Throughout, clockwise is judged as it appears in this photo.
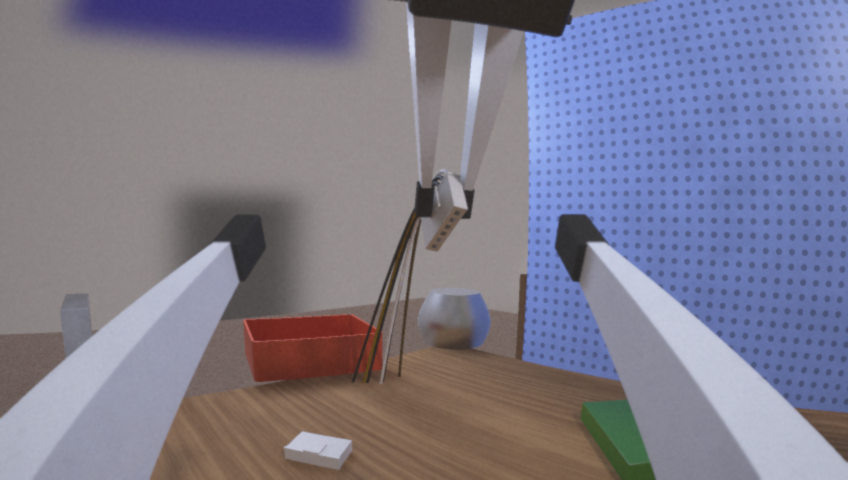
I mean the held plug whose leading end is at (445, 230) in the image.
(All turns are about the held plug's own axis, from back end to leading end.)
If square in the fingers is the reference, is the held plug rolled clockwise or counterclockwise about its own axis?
Clockwise
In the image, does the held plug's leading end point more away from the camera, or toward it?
Toward
